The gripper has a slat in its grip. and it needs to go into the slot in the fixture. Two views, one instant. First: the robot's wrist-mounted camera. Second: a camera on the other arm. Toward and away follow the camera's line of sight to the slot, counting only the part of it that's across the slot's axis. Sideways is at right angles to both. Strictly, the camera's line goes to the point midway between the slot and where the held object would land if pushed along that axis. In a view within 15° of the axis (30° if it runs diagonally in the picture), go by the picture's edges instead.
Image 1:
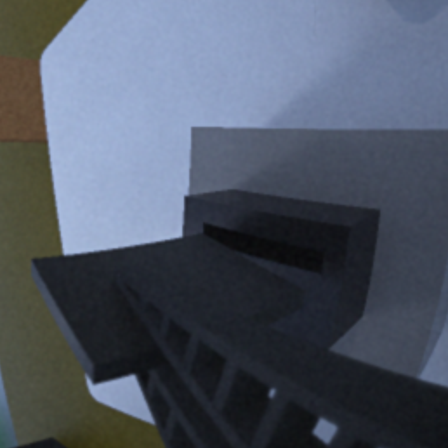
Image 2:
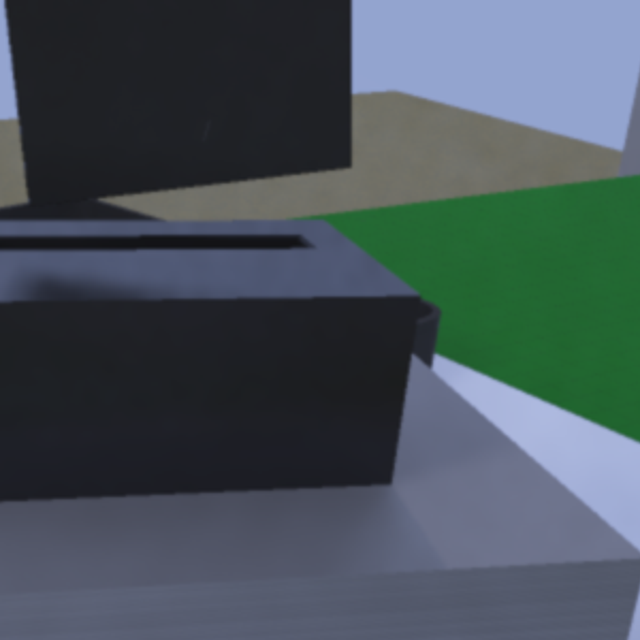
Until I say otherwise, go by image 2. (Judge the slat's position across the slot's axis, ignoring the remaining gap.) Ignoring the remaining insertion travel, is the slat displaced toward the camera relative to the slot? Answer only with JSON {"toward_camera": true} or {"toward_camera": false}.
{"toward_camera": true}

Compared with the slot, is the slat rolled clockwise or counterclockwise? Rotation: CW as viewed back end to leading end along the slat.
Clockwise

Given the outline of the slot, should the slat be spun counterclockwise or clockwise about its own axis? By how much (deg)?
Counterclockwise, 7°

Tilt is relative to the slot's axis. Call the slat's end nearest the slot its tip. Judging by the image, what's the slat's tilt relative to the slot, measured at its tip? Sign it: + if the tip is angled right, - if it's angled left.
8°

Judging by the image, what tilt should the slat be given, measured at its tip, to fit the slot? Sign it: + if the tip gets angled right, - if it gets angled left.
-8°

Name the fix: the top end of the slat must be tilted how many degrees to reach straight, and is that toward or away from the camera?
5 degrees away from the camera
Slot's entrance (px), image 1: [257, 247]
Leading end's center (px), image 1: [246, 267]
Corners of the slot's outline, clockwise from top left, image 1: [204, 223], [323, 252], [320, 274], [203, 242]
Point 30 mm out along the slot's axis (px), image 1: [198, 267]
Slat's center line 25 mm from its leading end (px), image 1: [184, 285]
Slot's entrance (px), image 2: [153, 242]
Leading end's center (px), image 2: [188, 182]
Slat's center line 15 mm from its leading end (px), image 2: [182, 84]
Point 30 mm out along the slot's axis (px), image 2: [167, 48]
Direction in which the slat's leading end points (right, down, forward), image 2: [0.09, 0.84, 0.53]
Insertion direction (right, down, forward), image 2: [-0.06, 0.88, 0.46]
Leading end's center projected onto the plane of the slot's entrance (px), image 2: [183, 248]
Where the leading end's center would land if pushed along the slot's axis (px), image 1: [265, 259]
